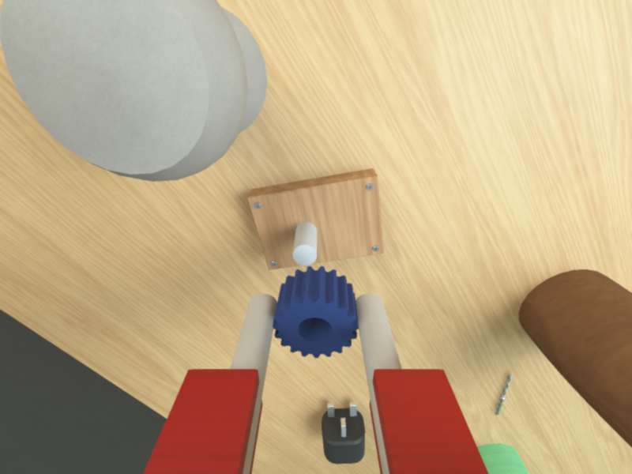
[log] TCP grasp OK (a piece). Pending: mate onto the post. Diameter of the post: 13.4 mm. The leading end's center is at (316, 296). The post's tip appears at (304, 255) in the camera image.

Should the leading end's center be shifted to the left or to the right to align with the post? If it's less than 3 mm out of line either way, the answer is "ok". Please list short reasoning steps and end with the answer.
Leading end at (316, 296), post at (304, 255)
Gap along the axis ≈ 26.9 mm
Pushed straight on, it lands at (316, 265)
Its miss has a component of 12.2 px to the right
Scale that way ≈ 1.78 px/mm
Offset = 12.2 / 1.78 = 6.9 mm
Final answer: Left

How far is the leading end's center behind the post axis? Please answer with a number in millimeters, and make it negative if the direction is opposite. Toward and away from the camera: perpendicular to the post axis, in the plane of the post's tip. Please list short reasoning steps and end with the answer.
Leading end at (316, 296), post at (304, 255)
Gap along the axis ≈ 26.9 mm
Pushed straight on, it lands at (316, 265)
Its miss has a component of 9.9 px away from the viewer
Scale that way ≈ 1.5 px/mm
Offset = 9.9 / 1.5 = 6.6 mm
Final answer: 6.6
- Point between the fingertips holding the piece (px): (315, 302)
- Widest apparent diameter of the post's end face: 24 px
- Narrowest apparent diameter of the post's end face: 20 px
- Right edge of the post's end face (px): (316, 255)
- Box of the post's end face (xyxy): [292, 244, 316, 265]
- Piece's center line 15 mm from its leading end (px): (315, 319)
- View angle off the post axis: 32 degrees
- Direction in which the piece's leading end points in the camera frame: [0.04, -0.51, 0.86]
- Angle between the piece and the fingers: 3 degrees
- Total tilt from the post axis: 3 degrees
